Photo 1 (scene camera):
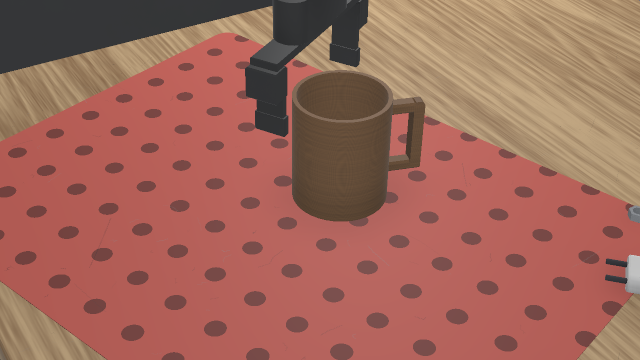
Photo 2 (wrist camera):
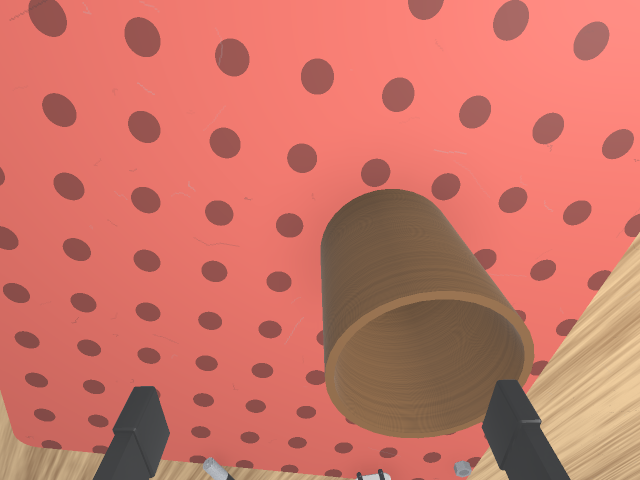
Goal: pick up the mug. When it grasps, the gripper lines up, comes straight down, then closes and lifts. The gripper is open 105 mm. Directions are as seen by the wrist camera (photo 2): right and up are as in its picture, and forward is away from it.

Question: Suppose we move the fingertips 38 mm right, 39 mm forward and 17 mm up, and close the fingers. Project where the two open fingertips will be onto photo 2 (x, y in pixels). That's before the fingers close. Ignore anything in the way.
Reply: [291, 329] and [535, 325]

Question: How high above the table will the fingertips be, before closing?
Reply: 71 mm

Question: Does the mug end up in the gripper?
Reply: Yes.

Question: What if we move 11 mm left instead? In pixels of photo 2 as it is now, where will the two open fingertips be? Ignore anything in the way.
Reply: [128, 410] and [453, 404]

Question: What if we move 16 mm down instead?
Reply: [163, 460] and [488, 454]

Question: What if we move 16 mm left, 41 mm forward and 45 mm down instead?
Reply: [166, 469] and [407, 464]
